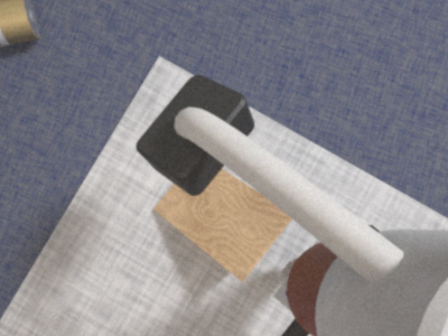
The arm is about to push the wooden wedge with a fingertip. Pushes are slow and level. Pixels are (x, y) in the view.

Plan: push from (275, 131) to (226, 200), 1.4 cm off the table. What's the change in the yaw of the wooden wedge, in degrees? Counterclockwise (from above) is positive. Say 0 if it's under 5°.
15

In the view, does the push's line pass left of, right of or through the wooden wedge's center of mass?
Left of it

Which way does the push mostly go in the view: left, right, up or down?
down
